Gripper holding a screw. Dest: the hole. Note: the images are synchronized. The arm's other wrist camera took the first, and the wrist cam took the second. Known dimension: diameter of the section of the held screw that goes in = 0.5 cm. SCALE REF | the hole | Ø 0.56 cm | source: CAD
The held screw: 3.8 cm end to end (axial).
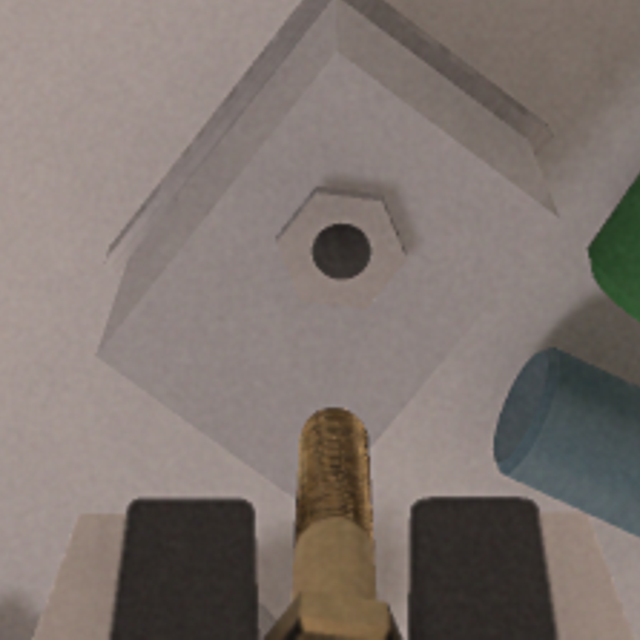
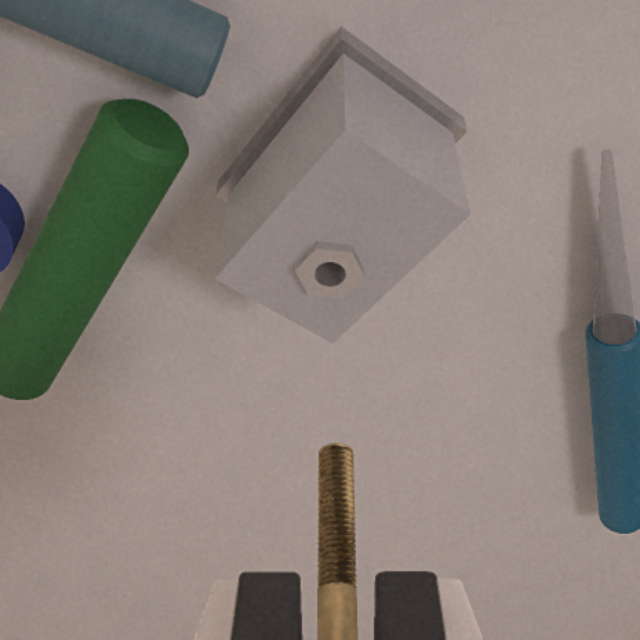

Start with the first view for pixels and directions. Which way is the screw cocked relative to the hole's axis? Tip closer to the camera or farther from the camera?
farther

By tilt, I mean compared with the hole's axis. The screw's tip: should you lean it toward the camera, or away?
toward

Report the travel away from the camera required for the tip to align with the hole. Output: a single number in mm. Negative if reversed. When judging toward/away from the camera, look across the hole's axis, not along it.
0
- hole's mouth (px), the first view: (341, 251)
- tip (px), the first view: (333, 439)
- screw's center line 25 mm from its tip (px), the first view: (334, 591)
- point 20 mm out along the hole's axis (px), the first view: (343, 334)
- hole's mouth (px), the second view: (330, 274)
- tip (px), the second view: (335, 451)
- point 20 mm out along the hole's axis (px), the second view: (330, 355)
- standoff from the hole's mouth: 39 mm
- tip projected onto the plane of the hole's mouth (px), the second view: (334, 274)
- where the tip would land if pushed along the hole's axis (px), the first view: (332, 252)
